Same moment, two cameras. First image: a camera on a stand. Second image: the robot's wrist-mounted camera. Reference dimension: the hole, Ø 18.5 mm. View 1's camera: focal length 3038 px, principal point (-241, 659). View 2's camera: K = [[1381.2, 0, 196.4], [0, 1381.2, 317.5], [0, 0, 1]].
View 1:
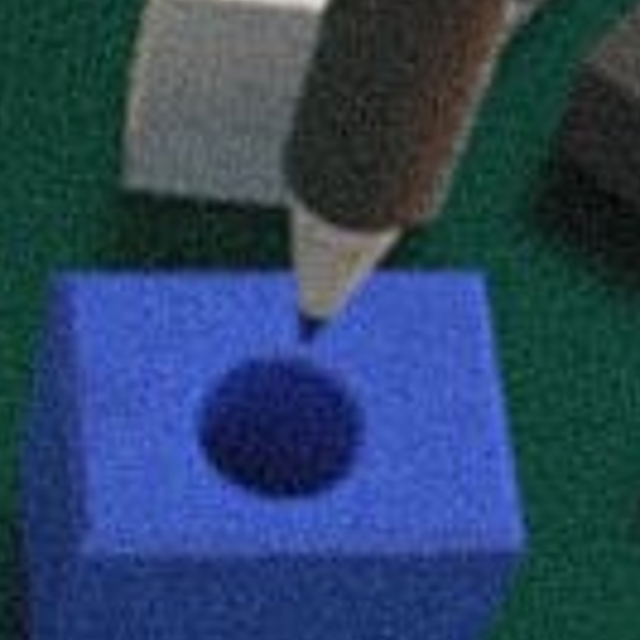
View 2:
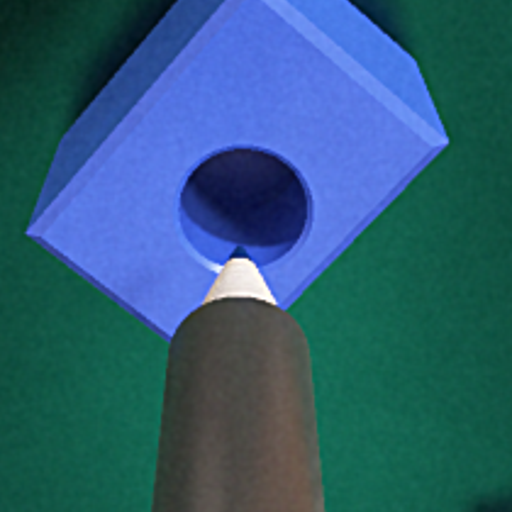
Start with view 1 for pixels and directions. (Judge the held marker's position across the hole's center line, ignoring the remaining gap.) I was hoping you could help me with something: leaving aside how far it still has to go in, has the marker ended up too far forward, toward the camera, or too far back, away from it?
back
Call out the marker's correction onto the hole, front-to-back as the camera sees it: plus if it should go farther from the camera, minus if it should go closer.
-1 mm
